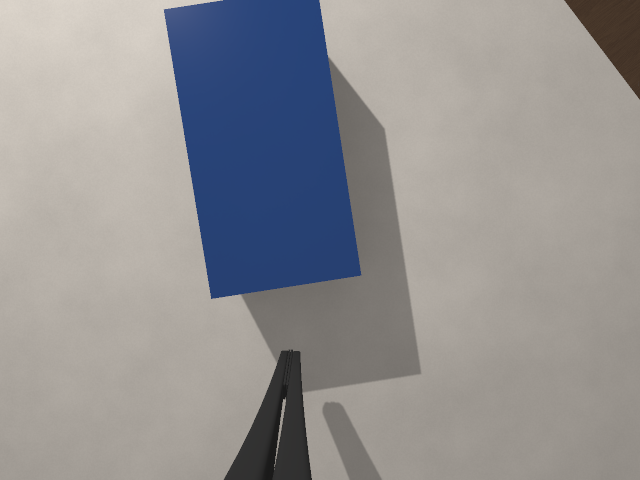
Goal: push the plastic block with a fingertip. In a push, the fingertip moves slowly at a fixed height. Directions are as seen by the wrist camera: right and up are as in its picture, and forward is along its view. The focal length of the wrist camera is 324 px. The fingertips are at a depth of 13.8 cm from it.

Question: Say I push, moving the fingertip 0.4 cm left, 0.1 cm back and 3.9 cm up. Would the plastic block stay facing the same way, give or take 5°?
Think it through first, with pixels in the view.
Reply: The push goes from (290, 356) to (280, 263).
In the view, it goes mostly up.
The center of mass is at (270, 155).
The push's line passes through the center of mass.
Pushing up, through the center of mass, slides it with almost no turn.
Answer: Yes.
